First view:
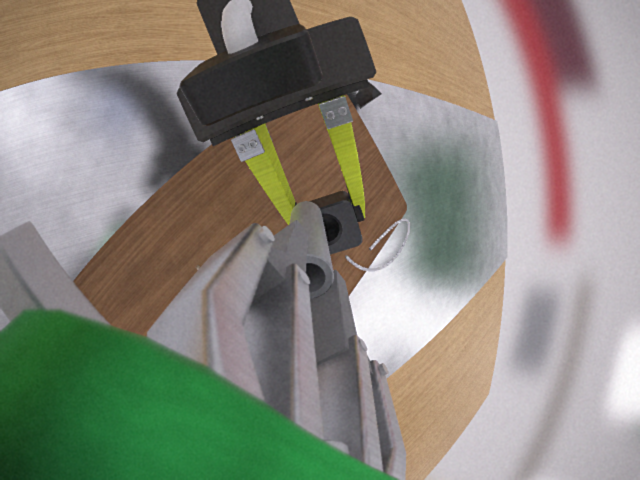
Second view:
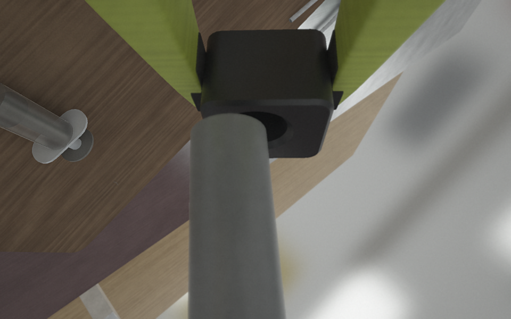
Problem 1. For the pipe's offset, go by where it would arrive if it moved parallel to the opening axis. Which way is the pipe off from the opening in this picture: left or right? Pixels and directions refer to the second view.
left
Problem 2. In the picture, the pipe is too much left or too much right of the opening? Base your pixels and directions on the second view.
Too much left
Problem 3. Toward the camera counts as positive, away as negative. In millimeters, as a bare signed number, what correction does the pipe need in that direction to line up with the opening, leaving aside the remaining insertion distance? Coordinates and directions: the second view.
-17
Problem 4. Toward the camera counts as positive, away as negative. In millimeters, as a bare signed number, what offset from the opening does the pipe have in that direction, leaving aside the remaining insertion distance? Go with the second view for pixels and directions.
17
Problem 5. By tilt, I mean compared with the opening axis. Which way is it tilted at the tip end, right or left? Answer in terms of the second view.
left
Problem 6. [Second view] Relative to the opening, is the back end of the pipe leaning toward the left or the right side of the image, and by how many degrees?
Toward the right side, 5 degrees
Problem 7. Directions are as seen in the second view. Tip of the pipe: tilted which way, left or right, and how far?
5° to the left
